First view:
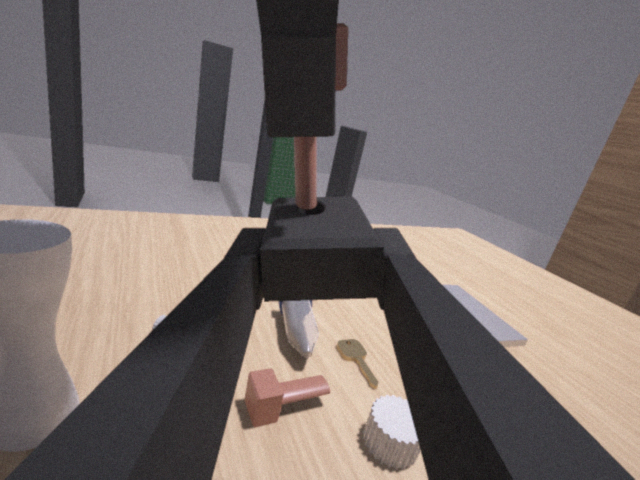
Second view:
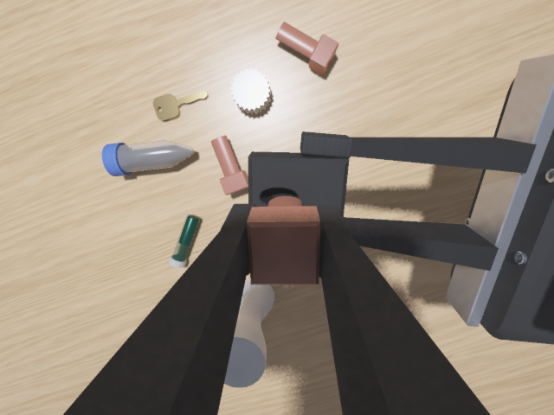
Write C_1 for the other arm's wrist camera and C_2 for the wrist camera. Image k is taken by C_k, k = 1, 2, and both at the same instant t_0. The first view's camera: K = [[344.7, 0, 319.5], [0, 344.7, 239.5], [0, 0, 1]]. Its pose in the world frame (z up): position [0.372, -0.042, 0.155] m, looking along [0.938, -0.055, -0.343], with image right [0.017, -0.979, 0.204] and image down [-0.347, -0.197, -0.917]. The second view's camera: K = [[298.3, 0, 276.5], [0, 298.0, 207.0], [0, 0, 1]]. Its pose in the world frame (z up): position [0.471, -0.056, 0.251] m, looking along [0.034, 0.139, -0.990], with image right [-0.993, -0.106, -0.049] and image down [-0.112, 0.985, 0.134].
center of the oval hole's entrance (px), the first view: (311, 206)
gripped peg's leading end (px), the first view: (306, 203)
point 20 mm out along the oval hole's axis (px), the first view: (310, 139)
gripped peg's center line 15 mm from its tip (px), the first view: (305, 152)
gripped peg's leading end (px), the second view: (285, 203)
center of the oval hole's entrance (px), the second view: (278, 197)
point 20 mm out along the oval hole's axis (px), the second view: (277, 214)
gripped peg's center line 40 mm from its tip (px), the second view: (284, 248)
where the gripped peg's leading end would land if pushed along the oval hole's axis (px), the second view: (285, 201)
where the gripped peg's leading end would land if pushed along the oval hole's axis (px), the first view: (306, 209)

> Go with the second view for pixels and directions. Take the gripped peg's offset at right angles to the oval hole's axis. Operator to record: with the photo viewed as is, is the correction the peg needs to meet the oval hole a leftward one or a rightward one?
Leftward

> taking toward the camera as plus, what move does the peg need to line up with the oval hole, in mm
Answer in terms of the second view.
+2 mm

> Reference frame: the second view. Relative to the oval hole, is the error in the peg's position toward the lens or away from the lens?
Away from the lens

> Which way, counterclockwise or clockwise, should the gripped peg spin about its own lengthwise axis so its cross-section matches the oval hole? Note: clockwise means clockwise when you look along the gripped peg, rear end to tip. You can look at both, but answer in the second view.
clockwise

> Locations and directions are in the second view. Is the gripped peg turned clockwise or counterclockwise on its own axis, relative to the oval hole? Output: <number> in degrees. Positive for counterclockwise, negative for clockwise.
2.7

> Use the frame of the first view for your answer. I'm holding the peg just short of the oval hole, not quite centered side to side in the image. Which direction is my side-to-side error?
Leftward.
